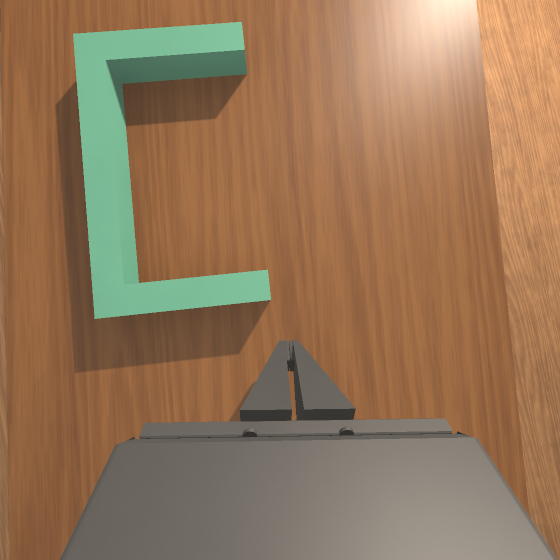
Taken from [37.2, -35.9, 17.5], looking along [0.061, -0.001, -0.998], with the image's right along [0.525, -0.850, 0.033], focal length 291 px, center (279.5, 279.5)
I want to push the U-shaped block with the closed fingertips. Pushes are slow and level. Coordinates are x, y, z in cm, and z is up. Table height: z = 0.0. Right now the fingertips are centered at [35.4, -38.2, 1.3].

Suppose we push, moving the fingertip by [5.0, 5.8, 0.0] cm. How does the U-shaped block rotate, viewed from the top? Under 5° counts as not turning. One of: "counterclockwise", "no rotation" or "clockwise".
counterclockwise

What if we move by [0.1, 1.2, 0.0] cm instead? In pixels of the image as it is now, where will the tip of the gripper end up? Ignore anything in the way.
[271, 332]
